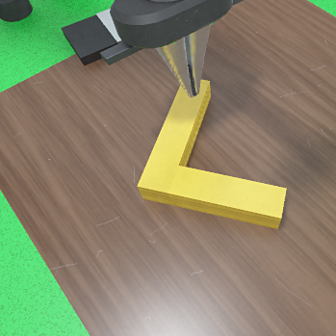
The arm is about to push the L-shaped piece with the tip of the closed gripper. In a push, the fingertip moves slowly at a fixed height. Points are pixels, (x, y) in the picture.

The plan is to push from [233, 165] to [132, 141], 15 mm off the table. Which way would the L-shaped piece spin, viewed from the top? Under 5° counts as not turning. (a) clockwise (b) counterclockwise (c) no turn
c
